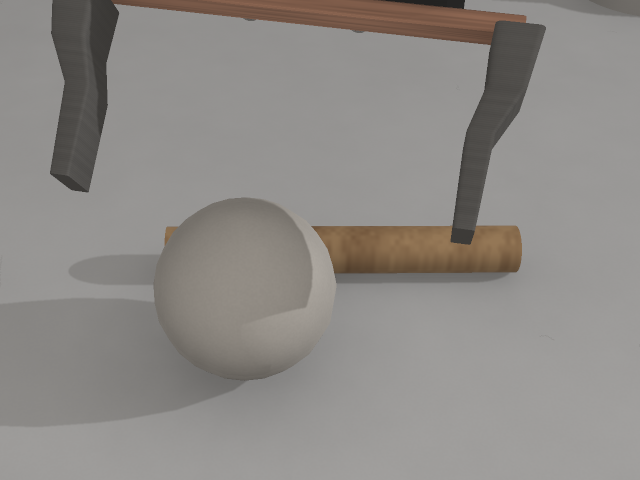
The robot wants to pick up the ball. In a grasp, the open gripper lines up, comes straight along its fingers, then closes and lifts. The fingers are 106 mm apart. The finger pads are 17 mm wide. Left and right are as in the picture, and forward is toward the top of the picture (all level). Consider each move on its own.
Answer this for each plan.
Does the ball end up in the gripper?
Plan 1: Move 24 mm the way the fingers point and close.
No.
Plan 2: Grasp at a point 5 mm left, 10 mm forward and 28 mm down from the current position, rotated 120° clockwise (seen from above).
Yes.
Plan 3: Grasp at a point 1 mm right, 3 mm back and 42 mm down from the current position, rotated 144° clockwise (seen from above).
Yes.
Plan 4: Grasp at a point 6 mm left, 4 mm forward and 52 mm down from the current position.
Yes.
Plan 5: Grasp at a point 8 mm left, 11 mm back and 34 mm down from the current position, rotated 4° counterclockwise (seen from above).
Yes.
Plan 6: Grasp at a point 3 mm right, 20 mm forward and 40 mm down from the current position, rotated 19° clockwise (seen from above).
Yes.
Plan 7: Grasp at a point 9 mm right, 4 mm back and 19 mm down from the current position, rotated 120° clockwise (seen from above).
No.
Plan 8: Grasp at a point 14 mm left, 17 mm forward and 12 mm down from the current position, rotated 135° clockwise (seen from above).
No.
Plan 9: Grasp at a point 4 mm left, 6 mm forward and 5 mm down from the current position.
No.
